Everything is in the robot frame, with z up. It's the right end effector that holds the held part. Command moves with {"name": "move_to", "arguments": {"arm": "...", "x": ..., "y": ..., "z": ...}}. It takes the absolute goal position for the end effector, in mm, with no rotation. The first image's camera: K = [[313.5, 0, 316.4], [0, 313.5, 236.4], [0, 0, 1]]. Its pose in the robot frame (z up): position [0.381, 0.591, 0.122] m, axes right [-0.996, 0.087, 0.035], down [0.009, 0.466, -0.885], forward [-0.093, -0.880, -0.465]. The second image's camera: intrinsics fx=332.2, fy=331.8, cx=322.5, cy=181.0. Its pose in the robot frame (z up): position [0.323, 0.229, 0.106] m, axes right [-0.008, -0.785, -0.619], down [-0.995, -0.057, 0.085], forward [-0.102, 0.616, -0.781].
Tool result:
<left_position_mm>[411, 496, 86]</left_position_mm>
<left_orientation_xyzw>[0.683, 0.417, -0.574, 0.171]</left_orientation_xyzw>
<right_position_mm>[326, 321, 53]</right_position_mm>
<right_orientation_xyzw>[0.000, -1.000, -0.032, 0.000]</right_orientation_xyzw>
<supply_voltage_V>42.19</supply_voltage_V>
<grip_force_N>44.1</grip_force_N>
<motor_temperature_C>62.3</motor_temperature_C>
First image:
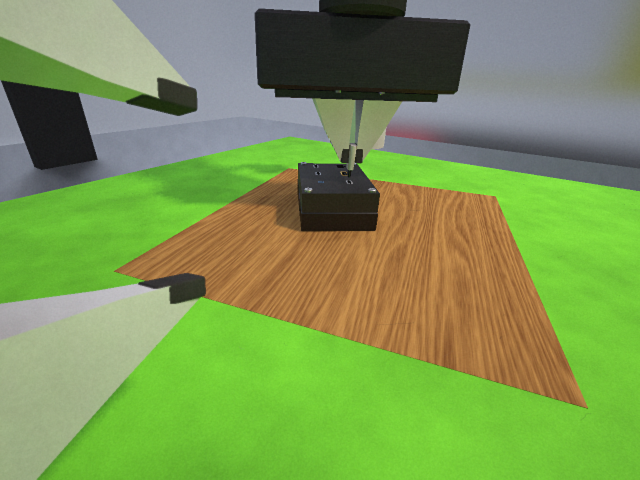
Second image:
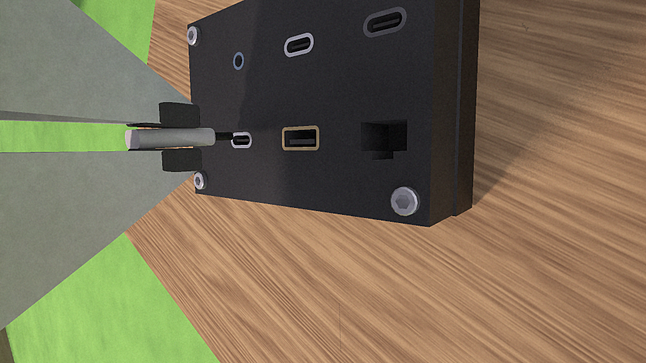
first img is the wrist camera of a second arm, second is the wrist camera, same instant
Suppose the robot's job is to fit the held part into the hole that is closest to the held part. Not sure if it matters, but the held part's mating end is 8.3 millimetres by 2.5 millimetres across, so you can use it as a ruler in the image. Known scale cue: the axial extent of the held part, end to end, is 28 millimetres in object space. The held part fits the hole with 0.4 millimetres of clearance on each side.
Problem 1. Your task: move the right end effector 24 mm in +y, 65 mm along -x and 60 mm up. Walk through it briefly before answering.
Now at [326, 321, 53]
Move by [-65, 24, 60]
x: 326 - 65 = 261
y: 321 + 24 = 345
z: 53 + 60 = 113
Answer: {"name": "move_to", "arguments": {"arm": "right", "x": 261, "y": 345, "z": 113}}
